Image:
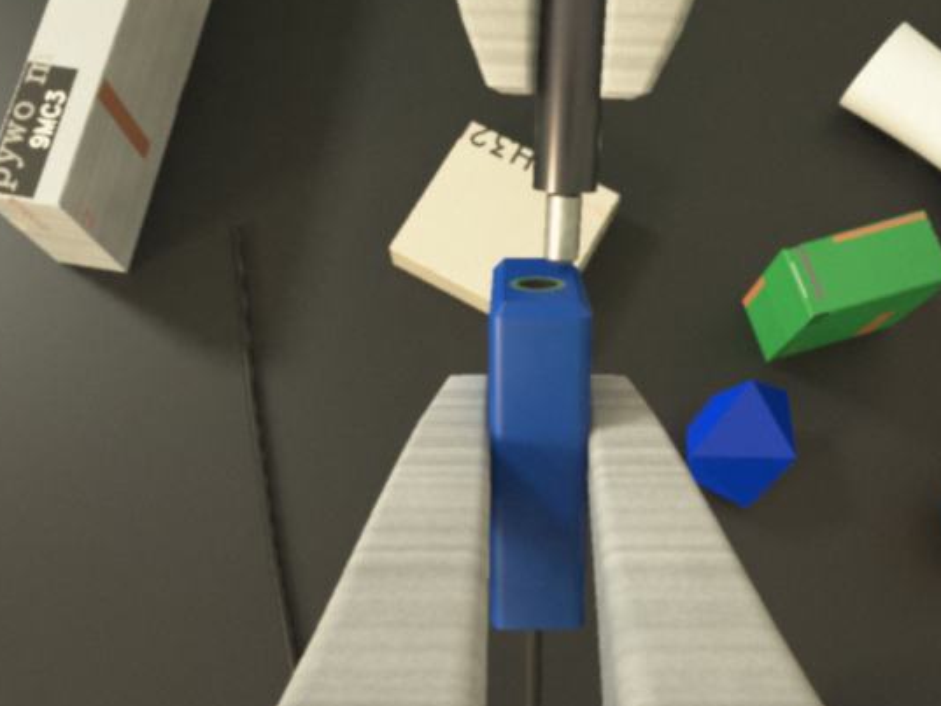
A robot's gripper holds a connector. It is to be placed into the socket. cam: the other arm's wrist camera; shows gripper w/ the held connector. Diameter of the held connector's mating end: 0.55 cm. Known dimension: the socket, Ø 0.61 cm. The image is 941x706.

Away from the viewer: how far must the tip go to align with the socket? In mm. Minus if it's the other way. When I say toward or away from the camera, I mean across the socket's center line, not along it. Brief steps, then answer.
Tip at [560, 261], socket at [537, 284]
Gap along the axis ≈ 1.4 mm
Pushed straight in, it lands at [560, 270]
Its miss has a component of 13.4 px away from the viewer
Scale that way ≈ 1.6 px/mm
Offset = 13.4 / 1.6 = 8.4 mm
Answer: -8.4
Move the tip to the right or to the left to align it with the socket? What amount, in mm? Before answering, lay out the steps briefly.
Tip at [560, 261], socket at [537, 284]
Gap along the axis ≈ 1.4 mm
Pushed straight in, it lands at [560, 270]
Its miss has a component of 22.8 px to the right
Scale that way ≈ 6.73 px/mm
Offset = 22.8 / 6.73 = 3.4 mm
Answer: 3.4 mm left
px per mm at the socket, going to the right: 6.9
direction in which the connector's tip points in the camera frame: [-0.04, 0.96, 0.26]
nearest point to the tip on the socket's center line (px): [537, 274]
